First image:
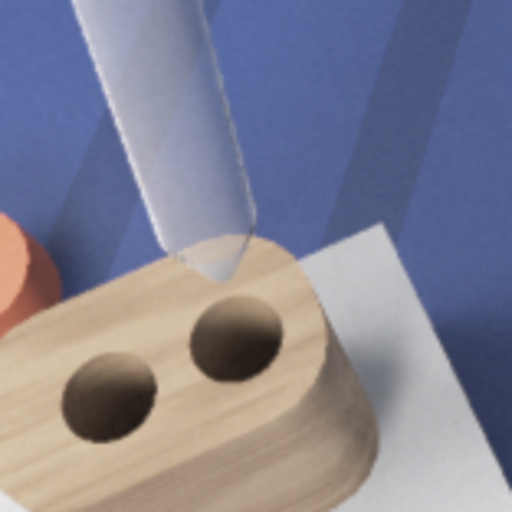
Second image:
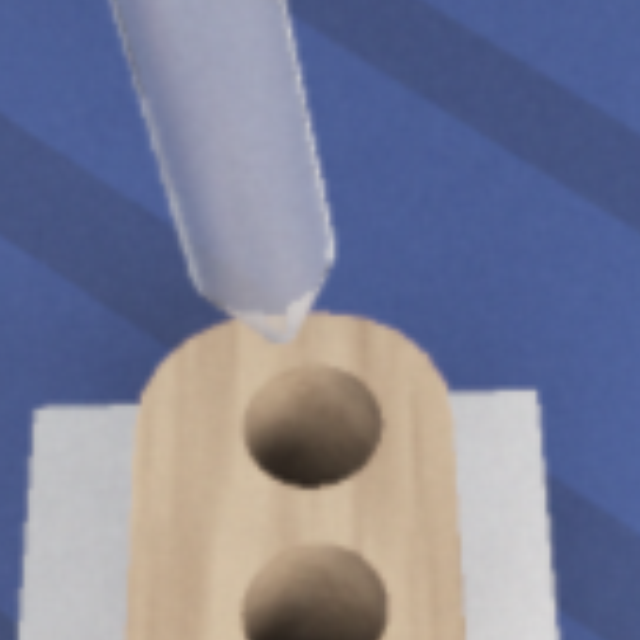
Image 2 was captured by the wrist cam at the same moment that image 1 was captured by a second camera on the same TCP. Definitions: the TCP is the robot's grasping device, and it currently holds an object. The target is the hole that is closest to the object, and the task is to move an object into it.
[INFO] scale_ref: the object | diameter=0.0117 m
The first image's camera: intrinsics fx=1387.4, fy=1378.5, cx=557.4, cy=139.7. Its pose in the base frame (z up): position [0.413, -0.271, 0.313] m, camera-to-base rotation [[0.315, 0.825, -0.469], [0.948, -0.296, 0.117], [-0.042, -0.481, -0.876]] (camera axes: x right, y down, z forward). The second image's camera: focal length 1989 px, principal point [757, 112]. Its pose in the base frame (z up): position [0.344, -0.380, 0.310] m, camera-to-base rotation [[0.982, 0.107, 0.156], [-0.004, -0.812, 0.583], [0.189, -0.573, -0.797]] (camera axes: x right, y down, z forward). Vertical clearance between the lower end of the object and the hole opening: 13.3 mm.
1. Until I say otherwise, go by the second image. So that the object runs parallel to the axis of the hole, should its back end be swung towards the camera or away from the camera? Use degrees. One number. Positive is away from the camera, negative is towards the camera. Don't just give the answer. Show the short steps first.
If it were straight, the object would be seen about 29° from end-on
It's seen about 37° from end-on
Its back end leans 37 - 29 = 8° away from the camera, so its tip points towards the camera
So: -8

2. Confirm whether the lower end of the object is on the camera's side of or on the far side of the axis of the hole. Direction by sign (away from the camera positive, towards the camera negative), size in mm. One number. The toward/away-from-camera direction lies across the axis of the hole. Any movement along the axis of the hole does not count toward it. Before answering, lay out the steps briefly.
The second image: tip at [280, 330], hole at [313, 425]
The first image: tip at [222, 272], hole at [236, 338]
Let g be the gap along the axis, d the offset away from the second image's camera, and s the offset to the right in the second image
s ≈ -2.9 mm
In the second image it looks 8.2 mm out along the axis: 0.44 g + 0.9 d + 0.02 s = 8.2
In the first image it looks 7.8 mm out along the axis: 0.43 g - 0.19 d - 0.88 s = 7.8
Solving: g = 13.4 mm, d = 2.6 mm
So: 2.6

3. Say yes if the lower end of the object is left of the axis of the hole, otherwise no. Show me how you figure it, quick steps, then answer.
Tip at [280, 330], hole at [313, 425]
Gap along the axis ≈ 13.3 mm
Pushed straight in, it lands at [280, 400]
Its miss has a component of 32.6 px left
Scale that way ≈ 11.21 px/mm
Offset = 32.6 / 11.21 = 2.9 mm
So: yes

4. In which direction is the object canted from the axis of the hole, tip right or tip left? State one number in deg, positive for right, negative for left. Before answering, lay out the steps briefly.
Tip at [280, 330]
30 mm back along its center line: [222, 95]
If it were straight, that would be at [279, 134]
The difference has a component of 58.4 px left
At about 13.79 px/mm, that's 58.4 / 13.79 = 4.2 mm
Its back end leans asin(4.2 / 30) = 8° that way, so its tip points right
So: 8
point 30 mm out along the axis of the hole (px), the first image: [171, 245]
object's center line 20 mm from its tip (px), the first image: [192, 175]
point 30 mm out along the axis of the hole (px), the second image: [317, 256]
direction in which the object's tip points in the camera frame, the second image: [-0.03, 0.67, 0.74]
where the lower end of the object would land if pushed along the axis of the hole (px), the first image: [247, 312]
